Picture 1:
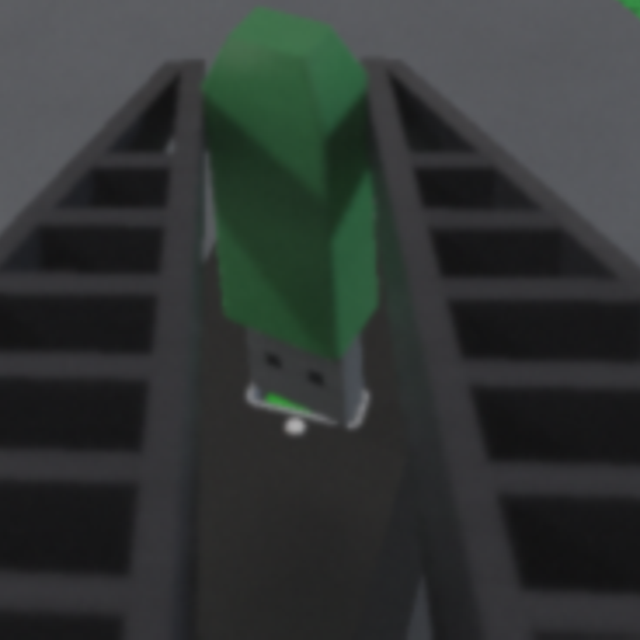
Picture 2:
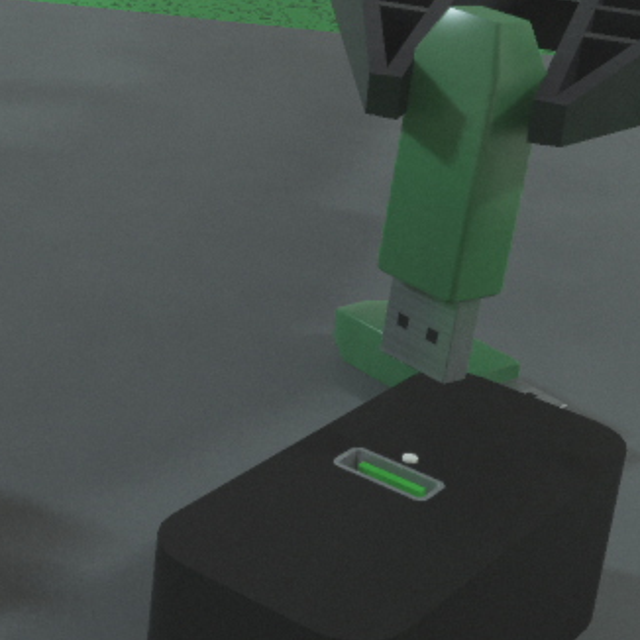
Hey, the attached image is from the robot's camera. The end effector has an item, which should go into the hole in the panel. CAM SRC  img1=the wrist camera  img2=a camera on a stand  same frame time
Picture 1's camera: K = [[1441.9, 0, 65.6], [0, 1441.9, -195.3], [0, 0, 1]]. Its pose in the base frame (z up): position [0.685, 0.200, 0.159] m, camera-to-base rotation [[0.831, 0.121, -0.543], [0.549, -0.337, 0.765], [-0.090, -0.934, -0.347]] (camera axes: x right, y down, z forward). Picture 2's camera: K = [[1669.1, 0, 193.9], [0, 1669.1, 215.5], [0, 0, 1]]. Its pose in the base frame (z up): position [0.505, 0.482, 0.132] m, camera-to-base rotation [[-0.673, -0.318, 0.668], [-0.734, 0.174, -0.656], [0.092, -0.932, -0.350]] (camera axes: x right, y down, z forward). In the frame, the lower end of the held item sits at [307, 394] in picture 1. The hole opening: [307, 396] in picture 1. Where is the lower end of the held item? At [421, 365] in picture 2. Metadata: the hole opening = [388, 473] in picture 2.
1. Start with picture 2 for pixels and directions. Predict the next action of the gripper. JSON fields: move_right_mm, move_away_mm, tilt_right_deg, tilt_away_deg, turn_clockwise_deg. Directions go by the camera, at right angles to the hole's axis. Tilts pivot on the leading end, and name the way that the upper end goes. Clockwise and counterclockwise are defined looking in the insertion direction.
{"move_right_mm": -2.1, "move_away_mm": -11.2, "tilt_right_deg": -2, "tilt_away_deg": -3, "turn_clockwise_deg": -13}
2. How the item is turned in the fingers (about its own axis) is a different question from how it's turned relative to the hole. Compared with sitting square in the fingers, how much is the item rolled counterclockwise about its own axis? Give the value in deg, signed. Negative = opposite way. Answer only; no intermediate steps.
-31
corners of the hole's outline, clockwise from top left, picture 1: [263, 370], [363, 393], [353, 423], [251, 399]
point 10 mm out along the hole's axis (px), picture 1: [304, 330]
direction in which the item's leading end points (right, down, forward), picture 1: [0.12, 0.91, 0.39]
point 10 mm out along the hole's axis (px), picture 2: [398, 404]
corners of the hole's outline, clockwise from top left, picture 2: [337, 462], [358, 449], [440, 484], [420, 499]
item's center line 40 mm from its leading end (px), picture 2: [477, 76]
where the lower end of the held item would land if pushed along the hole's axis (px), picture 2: [410, 437]
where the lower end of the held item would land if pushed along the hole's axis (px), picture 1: [310, 469]
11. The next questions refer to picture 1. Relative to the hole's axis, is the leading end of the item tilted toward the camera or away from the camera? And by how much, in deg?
away, 3 degrees
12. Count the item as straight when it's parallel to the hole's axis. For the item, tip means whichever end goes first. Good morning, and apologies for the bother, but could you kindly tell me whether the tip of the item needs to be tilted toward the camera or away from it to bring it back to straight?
Toward
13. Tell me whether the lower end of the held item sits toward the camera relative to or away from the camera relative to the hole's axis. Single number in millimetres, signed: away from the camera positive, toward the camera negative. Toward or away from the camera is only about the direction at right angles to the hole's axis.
-11.4
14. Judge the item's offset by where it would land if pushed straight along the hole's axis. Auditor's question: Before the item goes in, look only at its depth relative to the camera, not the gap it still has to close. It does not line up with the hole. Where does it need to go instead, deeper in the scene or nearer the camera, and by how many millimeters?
Deeper in the scene, 11.4 mm
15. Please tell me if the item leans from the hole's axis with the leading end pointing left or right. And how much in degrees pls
right, 1 degree
